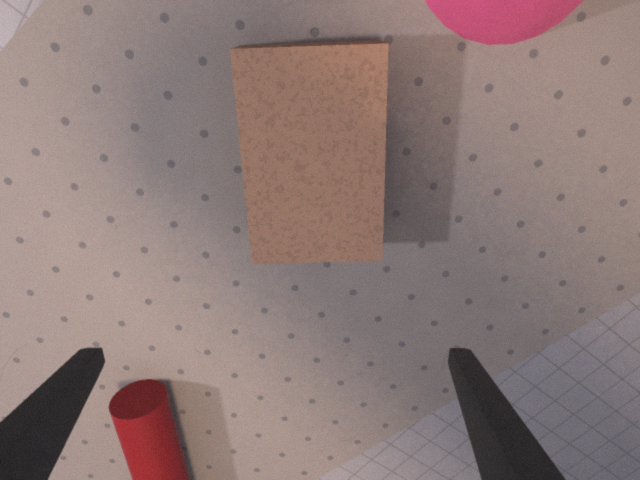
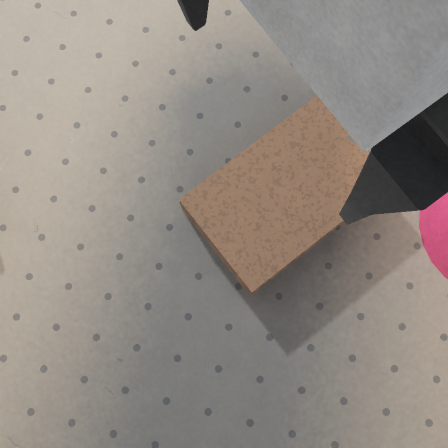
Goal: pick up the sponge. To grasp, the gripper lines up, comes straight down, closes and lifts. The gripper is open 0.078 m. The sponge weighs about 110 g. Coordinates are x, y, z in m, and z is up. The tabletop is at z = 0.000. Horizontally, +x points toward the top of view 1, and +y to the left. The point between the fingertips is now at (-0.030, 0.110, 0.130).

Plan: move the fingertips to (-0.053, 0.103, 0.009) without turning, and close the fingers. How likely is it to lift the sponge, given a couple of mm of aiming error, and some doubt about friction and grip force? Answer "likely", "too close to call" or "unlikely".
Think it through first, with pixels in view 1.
Open fingertips: (232, 230) and (395, 230)
Their height above the table: 0.009 m
Way in: clear.
The fingers overlap it by 0.016 m from their tips.
Width at the pads: 0.058 m
Once gripped, the pads press on it head-on.
Weight: about 110 g
Center of mass: (313, 156), 0.037 m horizontally from the middle of where it's gripped
The pads can hold that.
Answer: likely
